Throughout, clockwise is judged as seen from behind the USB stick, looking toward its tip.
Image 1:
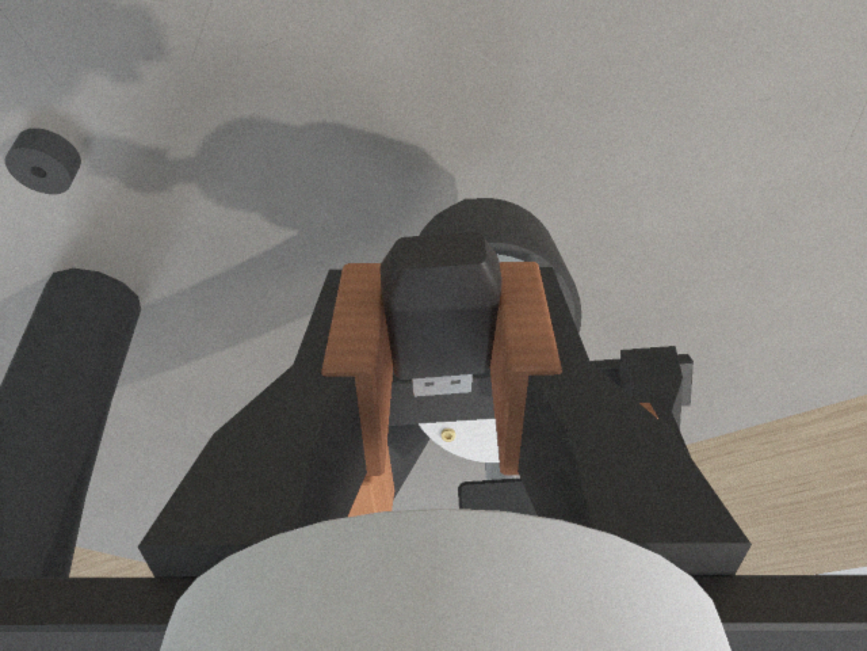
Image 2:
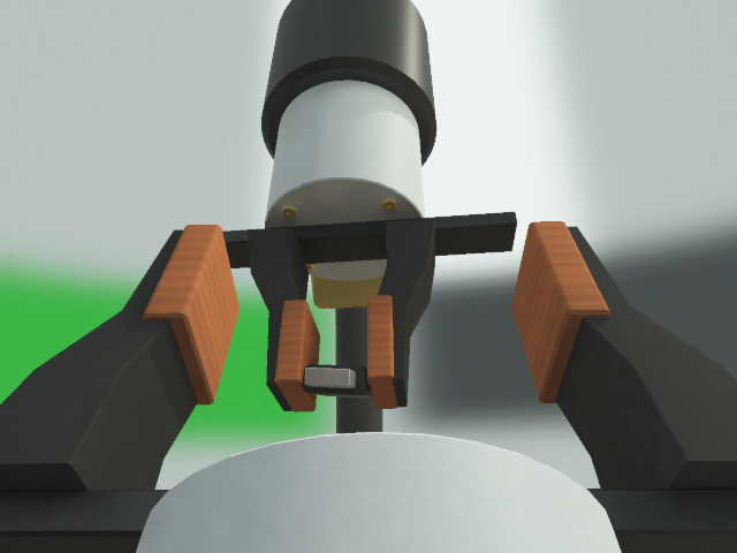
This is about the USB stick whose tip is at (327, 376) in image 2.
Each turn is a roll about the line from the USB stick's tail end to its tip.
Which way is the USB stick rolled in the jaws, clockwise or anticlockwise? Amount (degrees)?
5° anticlockwise
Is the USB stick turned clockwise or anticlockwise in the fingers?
anticlockwise
